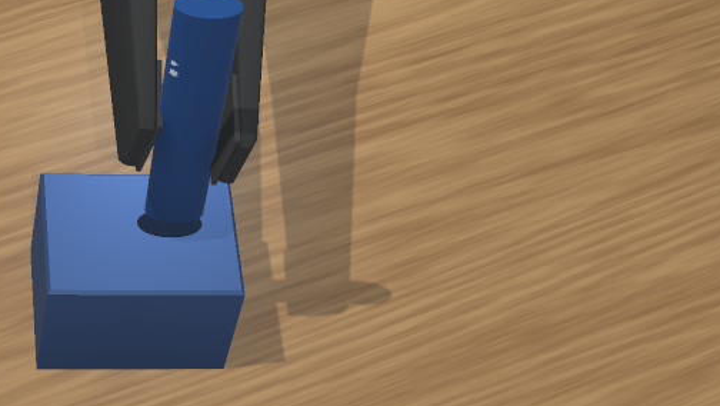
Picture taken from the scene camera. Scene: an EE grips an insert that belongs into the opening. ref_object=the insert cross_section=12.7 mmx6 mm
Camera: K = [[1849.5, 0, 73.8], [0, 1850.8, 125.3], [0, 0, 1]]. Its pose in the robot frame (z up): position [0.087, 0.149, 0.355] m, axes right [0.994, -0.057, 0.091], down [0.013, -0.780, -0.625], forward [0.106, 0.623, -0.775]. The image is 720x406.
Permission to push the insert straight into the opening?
No. Swing the insert's rear end 6.0 deg farther from the camera, pivoting on its tip. Twist it 4.4 deg counterclockwise, as seen from its rear end. Shift the insert 0.6 mm closer to the camera. Then guide it straight in.

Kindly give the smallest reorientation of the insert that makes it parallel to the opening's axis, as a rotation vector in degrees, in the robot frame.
[-5, 3, 0]

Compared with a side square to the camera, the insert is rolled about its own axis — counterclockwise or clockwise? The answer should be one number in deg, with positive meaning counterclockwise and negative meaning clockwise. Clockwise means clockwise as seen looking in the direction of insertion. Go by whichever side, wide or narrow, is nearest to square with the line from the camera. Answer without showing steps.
8.5
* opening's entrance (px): (169, 223)
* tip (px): (174, 210)
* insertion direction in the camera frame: [-0.09, 0.63, 0.78]
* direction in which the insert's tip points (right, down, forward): [-0.04, 0.55, 0.83]
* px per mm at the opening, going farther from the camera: 3.7
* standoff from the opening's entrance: 3.9 mm
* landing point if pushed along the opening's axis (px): (171, 221)
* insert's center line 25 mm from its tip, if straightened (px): (190, 138)
